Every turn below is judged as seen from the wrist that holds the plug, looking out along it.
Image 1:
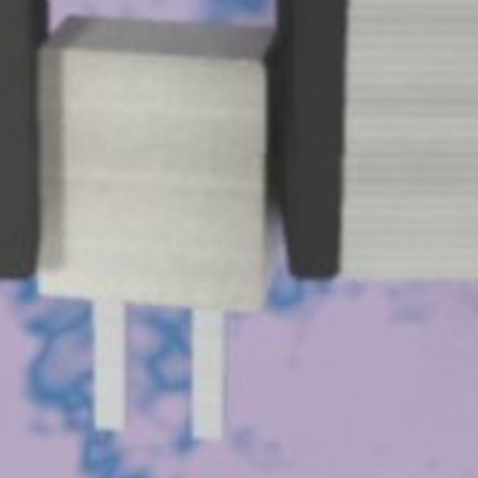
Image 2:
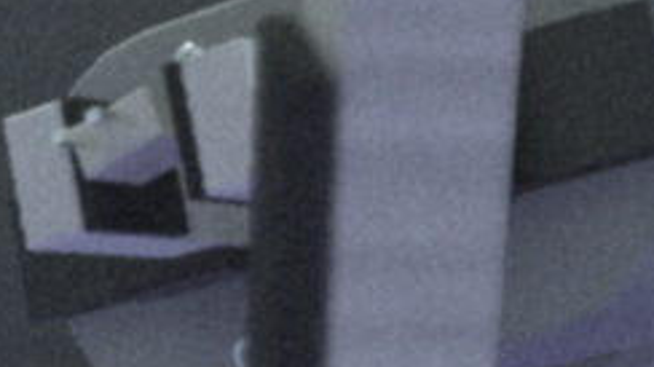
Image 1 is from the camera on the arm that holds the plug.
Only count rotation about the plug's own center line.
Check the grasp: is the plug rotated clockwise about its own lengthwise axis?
yes
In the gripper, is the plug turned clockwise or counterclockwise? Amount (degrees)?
11.2° clockwise
